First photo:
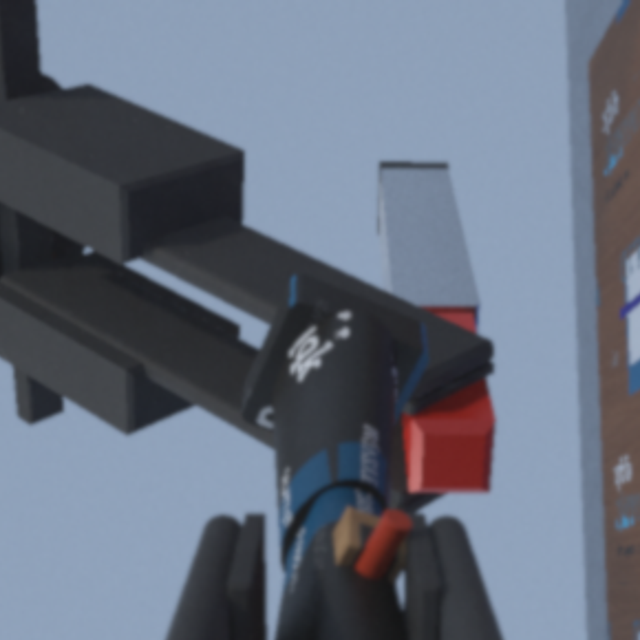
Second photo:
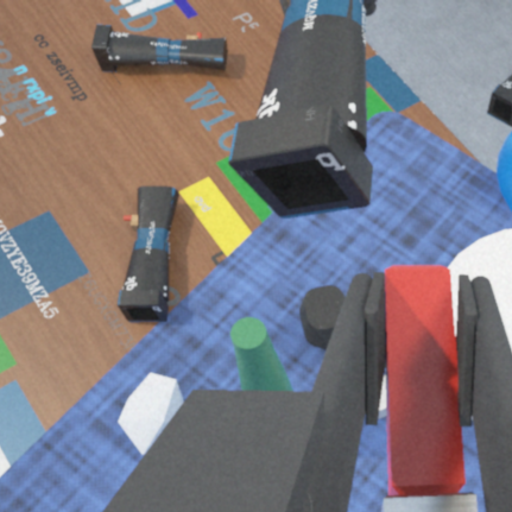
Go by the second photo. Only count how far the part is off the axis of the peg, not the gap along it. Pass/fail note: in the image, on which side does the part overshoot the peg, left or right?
Left
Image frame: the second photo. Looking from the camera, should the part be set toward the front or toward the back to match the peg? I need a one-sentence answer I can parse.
It should be set toward the back.
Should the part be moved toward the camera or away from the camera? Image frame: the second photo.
away from the camera
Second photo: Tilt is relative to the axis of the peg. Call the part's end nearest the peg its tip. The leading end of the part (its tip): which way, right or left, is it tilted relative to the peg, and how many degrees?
Left, 5.3°
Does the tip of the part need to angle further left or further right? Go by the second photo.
Further right
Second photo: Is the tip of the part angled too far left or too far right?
Too far left
